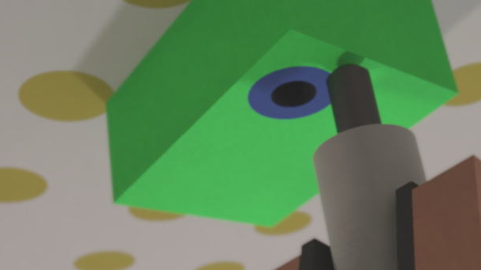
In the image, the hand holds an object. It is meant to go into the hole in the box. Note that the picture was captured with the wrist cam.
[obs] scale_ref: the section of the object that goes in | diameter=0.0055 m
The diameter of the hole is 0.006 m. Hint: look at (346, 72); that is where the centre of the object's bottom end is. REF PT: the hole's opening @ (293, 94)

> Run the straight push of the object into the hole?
No. Move the object 7.0 mm left and 4.4 mm to the far side. Then push it straight in.
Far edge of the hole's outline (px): (297, 106)
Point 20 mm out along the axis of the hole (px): (320, 234)
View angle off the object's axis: 57°
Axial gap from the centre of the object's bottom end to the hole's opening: 1.4 mm
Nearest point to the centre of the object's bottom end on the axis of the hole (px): (295, 103)
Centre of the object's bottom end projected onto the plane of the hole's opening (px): (344, 63)
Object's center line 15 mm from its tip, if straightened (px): (371, 180)
